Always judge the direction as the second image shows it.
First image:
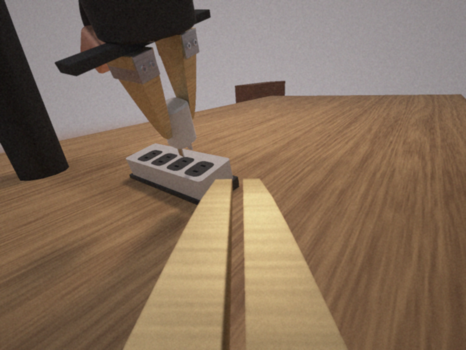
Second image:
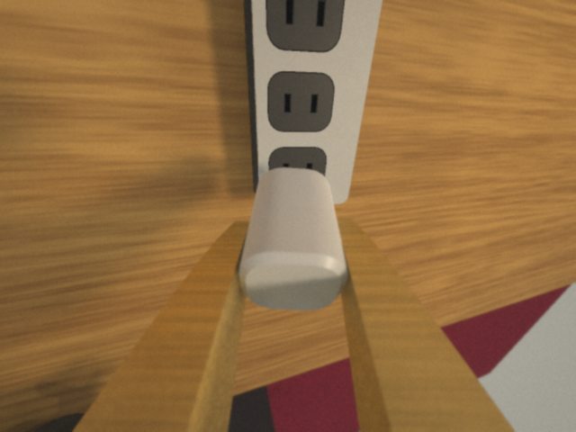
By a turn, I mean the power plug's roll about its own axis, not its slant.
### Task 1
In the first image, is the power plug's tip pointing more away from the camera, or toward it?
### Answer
away
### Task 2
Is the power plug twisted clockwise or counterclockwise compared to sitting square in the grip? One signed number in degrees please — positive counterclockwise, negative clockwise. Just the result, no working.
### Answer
-6
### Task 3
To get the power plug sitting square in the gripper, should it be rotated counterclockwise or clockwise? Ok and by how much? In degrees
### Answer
counterclockwise, 6 degrees
